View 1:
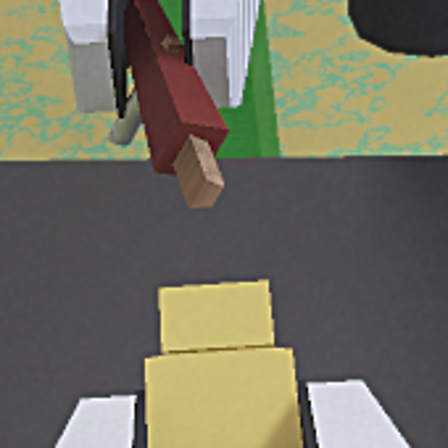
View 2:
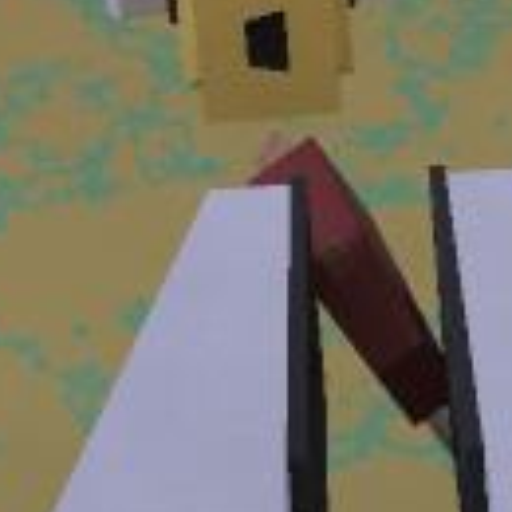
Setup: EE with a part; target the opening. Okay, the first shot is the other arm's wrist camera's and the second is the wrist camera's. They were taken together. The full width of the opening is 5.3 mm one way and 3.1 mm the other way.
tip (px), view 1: (208, 195)
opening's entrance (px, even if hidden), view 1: (217, 327)
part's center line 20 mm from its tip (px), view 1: (162, 73)
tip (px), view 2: (278, 162)
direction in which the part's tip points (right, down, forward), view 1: [0.22, 0.66, -0.72]
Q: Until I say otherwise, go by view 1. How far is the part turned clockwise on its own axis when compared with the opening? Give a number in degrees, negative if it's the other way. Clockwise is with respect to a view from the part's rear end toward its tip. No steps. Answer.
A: -29
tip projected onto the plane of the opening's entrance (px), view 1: (217, 329)
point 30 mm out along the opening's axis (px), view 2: (286, 238)
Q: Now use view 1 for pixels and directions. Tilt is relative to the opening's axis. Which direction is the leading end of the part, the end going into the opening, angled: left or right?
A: right
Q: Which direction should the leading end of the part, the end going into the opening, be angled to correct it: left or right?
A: left
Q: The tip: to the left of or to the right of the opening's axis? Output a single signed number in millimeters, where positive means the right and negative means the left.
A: 0.0
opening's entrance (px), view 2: (266, 42)
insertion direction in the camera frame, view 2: [-0.01, -0.30, 0.95]
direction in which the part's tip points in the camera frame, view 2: [-0.22, -0.24, 0.95]
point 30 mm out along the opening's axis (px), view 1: (202, 120)
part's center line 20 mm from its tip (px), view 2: (361, 293)
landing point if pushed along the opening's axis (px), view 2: (266, 47)
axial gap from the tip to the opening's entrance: 18.7 mm
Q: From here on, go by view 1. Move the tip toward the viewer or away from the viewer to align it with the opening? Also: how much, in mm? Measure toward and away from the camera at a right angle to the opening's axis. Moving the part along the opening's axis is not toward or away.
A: toward, 0.4 mm
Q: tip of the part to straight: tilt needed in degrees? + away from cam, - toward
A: -2°
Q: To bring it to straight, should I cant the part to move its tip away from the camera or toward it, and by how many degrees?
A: Tip toward the camera, 2°
